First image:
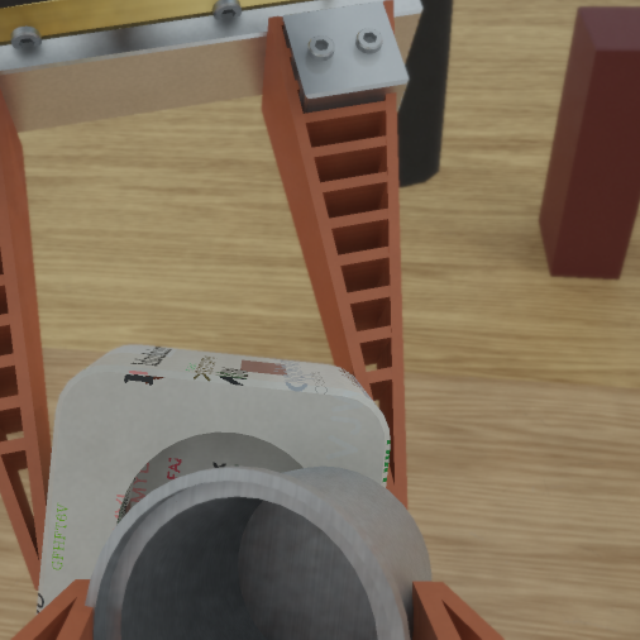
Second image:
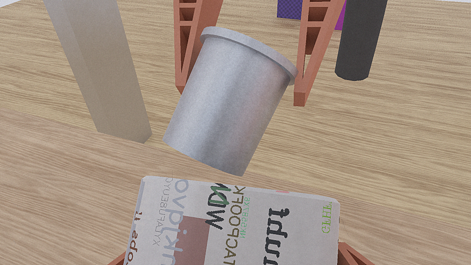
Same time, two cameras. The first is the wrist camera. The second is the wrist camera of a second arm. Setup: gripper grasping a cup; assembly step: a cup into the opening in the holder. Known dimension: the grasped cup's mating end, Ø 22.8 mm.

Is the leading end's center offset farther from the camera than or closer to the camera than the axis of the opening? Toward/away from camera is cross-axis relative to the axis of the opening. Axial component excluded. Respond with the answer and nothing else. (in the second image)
Farther

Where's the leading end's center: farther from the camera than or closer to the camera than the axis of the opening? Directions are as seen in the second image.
Farther

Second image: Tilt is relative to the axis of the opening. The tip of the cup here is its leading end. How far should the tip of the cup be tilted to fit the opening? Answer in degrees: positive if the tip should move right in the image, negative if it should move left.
+16°

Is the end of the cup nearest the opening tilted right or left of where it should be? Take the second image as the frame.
left

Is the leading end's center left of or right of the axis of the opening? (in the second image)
Left

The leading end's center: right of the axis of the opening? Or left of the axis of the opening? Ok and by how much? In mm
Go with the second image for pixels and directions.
Left, 11.5 mm

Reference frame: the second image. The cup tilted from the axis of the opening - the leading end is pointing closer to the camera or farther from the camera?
Farther
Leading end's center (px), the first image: (328, 570)
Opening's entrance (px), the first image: (223, 539)
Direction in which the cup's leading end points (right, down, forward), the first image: [0.35, 0.13, 0.93]
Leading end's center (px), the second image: (203, 157)
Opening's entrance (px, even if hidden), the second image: (243, 192)
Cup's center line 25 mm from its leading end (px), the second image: (243, 70)
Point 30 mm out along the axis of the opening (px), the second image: (258, 79)
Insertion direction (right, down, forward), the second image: [-0.14, 0.96, -0.25]
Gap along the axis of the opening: 7.8 mm
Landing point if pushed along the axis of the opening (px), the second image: (198, 187)
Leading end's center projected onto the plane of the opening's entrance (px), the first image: (322, 546)
